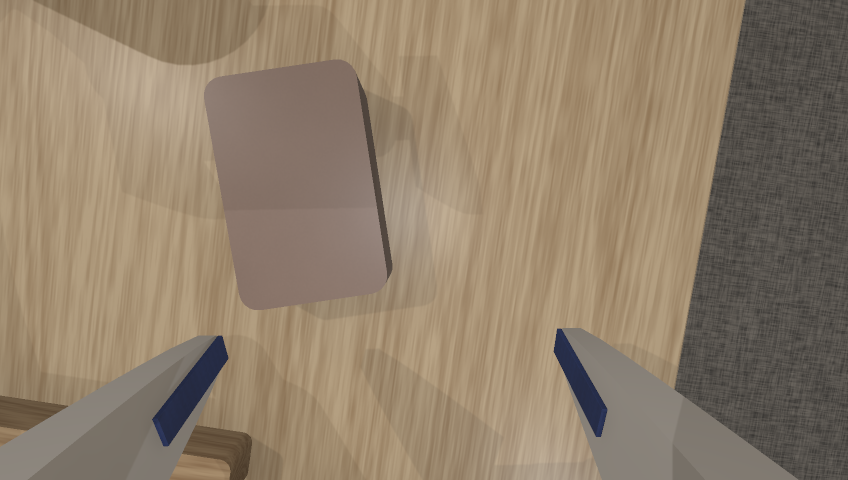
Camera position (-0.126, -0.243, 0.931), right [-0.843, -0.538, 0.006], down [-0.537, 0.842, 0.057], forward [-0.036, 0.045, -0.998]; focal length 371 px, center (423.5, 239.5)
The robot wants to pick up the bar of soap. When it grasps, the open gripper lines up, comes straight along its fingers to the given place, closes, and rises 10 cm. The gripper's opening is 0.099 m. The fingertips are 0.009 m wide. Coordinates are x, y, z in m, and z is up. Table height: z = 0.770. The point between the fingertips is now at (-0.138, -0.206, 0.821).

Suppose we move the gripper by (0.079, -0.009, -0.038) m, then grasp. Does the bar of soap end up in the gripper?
No.
